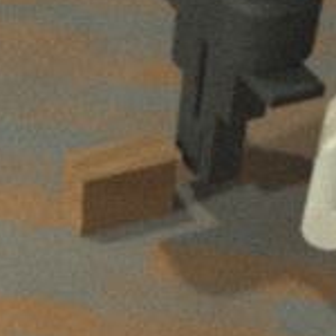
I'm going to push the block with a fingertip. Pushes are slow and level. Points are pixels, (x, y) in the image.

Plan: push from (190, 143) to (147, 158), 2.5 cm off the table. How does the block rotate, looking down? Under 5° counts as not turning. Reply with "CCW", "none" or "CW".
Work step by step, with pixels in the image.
In the image, it goes mostly left.
The center of mass is at (119, 184). Projected to the push's height, it's at (120, 169).
The push's line passes through the center of mass.
Pushing left, through the center of mass, slides it with almost no turn.
Answer: none
